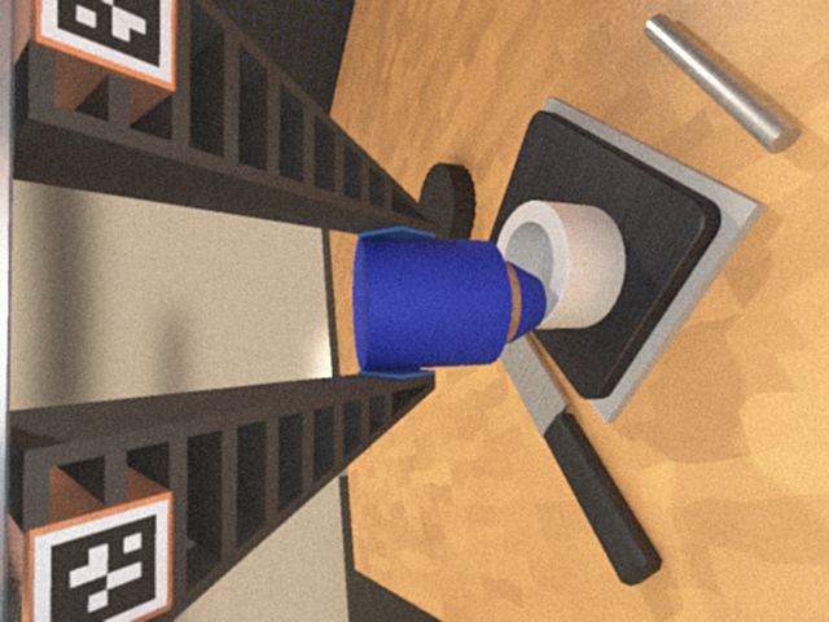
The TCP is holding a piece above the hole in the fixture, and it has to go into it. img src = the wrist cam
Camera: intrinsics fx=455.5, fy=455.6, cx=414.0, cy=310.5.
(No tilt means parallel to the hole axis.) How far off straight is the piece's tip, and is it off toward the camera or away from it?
7°, toward the camera
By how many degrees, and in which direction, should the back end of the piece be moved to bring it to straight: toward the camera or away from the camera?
7°, toward the camera
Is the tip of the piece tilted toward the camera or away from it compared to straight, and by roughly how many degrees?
Toward the camera, 7°
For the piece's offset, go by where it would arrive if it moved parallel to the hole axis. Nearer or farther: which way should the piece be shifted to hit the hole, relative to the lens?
Farther
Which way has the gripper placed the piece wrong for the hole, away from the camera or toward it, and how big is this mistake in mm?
Toward the camera, 7.8 mm.
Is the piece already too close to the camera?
Yes
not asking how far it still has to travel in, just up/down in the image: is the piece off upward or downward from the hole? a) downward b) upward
a
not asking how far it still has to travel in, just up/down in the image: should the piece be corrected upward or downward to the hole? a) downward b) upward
b
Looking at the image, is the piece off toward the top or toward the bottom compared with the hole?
It's off toward the bottom of the image.
